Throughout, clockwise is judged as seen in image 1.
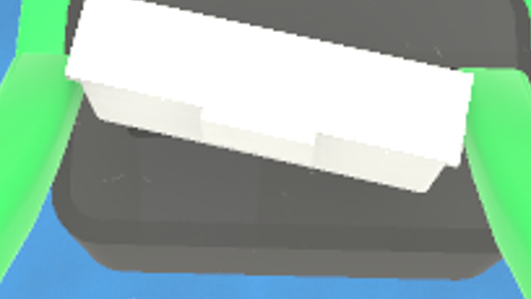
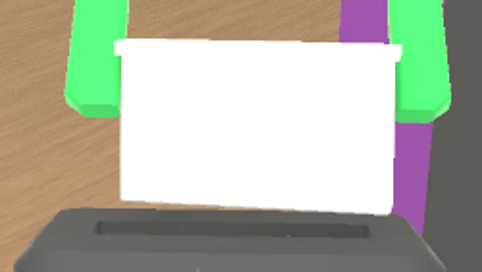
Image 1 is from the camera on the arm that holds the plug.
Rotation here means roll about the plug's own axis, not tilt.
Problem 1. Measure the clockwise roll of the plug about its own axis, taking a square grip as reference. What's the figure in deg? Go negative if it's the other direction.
11
